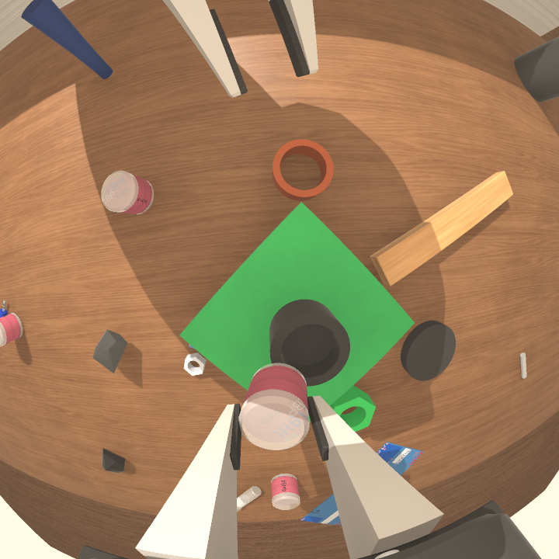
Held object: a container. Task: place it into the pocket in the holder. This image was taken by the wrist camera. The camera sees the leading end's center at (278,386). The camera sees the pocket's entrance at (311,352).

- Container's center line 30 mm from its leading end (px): (274,419)
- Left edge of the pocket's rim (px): (281,358)
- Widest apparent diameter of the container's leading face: 48 px
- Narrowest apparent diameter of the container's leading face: 40 px
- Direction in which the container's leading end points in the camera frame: [0.06, -0.10, 0.99]
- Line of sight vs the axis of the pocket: 27°
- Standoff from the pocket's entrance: 0.83 cm
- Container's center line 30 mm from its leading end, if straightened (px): (282,423)
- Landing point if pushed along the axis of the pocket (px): (278,378)
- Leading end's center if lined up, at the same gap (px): (313,359)

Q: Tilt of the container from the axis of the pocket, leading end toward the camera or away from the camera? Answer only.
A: Away

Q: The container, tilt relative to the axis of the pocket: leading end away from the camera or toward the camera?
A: Away

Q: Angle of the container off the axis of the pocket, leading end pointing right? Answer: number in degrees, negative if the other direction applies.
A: 5

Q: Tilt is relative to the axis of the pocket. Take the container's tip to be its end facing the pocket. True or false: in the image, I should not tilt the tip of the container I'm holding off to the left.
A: False

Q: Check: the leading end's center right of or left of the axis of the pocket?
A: Left

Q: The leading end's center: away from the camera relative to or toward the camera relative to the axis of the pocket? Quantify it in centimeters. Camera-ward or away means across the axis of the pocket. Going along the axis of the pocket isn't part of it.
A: Away, 1.15 cm

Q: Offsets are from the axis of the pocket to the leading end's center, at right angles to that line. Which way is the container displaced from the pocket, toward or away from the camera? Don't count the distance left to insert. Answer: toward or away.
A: away
